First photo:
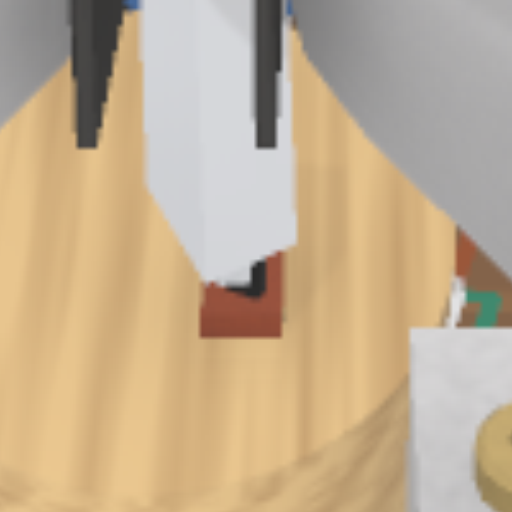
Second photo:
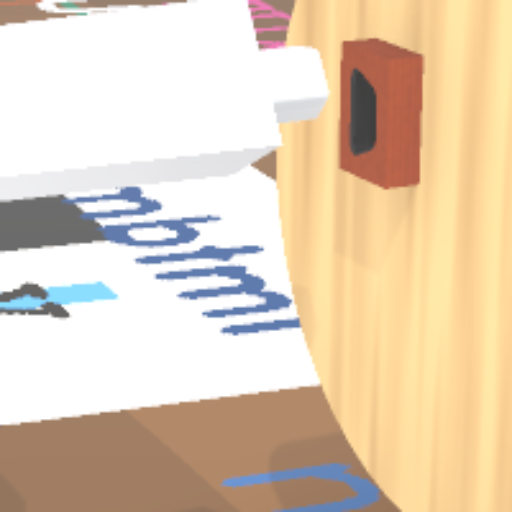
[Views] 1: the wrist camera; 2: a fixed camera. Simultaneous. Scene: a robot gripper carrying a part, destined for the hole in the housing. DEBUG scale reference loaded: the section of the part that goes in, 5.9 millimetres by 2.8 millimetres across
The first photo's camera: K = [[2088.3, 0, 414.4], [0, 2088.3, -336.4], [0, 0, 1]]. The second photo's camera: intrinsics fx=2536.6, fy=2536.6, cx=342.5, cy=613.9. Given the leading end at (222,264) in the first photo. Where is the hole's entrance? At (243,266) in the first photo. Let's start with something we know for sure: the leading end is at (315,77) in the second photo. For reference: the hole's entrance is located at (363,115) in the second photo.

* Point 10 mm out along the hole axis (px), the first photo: (244,195)
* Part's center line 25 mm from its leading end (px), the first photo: (215,70)
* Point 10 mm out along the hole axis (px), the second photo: (253,128)
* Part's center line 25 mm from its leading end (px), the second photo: (23,112)
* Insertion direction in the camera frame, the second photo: [0.86, -0.20, 0.47]
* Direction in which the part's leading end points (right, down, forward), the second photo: [0.85, -0.21, 0.49]
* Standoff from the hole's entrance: 5.5 mm
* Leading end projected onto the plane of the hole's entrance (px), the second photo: (375,70)
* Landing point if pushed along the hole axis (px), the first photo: (222,303)

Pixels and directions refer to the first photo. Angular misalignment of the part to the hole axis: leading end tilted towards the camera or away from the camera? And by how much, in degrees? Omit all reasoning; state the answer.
0°

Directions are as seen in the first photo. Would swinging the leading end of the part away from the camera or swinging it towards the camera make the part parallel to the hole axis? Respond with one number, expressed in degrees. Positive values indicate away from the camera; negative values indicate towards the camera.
0

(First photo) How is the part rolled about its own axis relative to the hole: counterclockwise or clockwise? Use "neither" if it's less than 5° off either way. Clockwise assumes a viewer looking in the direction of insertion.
Counterclockwise

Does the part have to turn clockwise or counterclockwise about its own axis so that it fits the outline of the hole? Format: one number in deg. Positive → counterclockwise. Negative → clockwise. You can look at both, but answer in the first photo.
-29

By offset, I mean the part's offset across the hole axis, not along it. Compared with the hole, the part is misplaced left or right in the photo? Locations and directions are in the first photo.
Left

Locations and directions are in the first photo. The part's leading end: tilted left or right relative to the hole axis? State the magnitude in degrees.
Right, 1°

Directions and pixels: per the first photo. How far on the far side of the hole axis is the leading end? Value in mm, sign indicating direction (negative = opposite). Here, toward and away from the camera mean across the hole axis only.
-3.9

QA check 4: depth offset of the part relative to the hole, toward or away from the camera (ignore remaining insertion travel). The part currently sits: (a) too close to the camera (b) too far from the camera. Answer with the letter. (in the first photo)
a
